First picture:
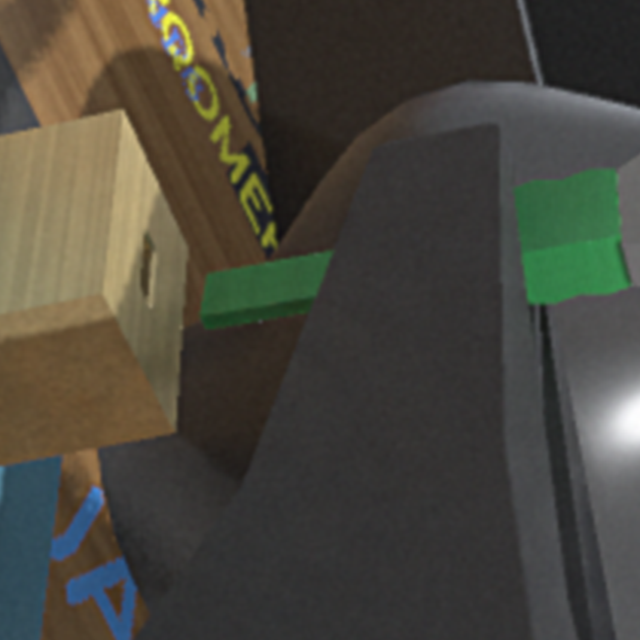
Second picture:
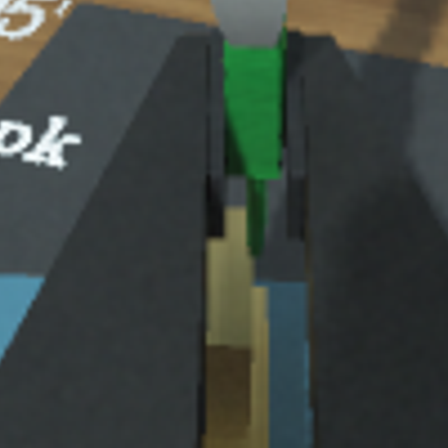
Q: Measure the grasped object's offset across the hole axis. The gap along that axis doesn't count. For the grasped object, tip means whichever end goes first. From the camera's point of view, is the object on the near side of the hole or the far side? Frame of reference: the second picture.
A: The far side.
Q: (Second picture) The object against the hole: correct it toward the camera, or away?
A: toward the camera
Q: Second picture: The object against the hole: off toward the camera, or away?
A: away
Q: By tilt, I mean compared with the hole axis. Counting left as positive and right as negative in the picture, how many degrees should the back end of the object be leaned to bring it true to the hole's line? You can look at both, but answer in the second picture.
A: -2°
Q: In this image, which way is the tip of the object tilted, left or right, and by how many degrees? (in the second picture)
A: Right, 2 degrees
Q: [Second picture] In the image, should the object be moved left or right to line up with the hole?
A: Left
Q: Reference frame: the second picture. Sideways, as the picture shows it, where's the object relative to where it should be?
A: Too far right
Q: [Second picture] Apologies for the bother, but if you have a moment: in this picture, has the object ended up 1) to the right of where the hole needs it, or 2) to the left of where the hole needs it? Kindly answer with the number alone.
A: 1
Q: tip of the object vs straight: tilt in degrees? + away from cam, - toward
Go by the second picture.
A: +3°
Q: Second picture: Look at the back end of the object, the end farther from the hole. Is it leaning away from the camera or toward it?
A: Toward it
